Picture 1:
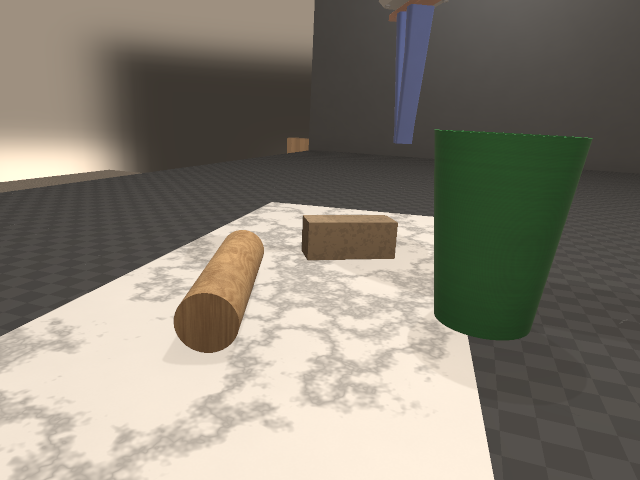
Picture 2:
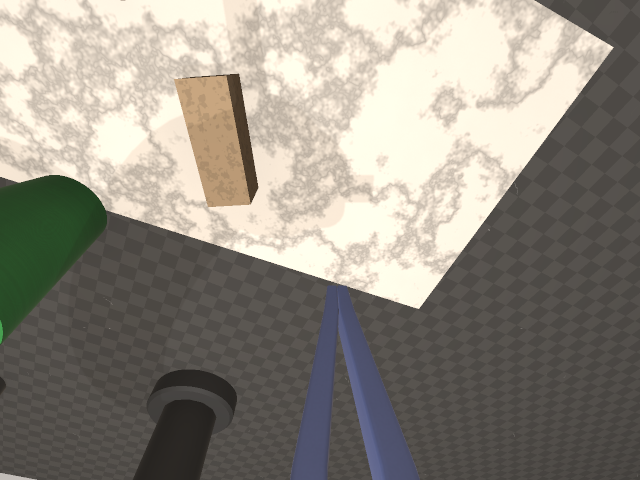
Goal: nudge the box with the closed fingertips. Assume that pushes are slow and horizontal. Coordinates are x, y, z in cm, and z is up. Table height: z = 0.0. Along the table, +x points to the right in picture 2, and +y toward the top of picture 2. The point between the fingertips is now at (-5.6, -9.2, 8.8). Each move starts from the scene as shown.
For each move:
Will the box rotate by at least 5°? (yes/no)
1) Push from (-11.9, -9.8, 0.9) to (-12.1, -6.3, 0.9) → no
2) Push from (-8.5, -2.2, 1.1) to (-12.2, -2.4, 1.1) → yes
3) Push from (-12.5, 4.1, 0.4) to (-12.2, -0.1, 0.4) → no
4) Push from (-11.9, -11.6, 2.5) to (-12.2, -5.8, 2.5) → no
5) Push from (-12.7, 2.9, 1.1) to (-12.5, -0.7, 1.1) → no
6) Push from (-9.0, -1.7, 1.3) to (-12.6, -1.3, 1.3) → yes
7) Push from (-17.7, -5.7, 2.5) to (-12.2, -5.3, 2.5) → yes
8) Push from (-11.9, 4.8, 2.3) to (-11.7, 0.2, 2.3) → no
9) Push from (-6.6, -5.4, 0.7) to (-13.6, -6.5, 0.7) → yes
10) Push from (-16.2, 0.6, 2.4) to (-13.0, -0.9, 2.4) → yes
